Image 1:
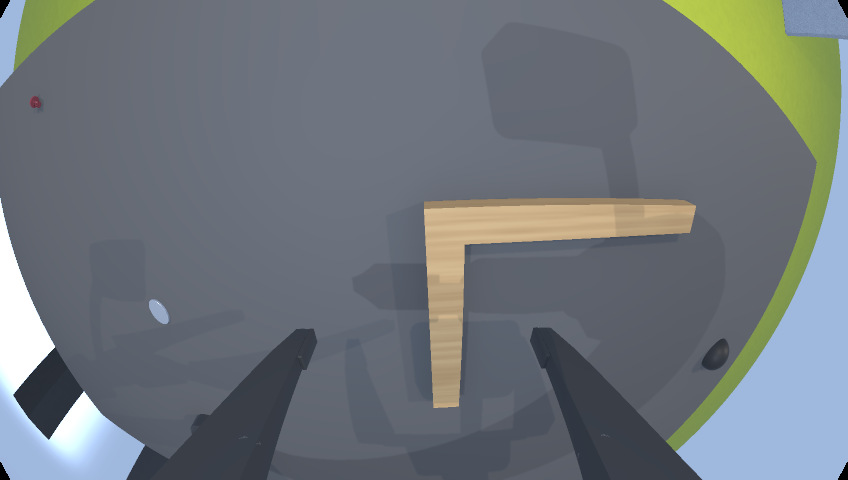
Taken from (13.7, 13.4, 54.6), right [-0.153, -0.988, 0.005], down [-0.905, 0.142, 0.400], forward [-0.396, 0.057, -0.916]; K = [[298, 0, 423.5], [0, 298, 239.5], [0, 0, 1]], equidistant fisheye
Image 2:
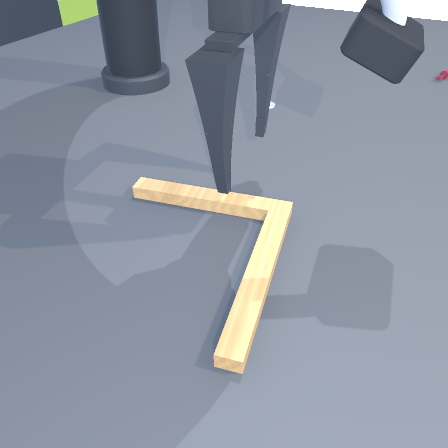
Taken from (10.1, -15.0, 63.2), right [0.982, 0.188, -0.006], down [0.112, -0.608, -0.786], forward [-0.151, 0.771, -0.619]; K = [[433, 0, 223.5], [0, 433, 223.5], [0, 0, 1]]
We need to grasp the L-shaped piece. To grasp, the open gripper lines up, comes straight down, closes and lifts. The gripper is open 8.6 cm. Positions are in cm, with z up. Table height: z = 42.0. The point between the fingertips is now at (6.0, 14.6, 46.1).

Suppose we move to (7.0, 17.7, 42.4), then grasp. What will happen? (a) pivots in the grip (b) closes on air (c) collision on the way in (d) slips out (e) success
c

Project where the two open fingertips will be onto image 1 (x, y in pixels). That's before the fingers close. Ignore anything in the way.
(278, 275) and (446, 278)

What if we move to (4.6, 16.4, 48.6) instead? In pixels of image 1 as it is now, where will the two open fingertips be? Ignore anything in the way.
(270, 403) and (497, 413)

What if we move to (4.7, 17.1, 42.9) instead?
(298, 316) and (462, 320)
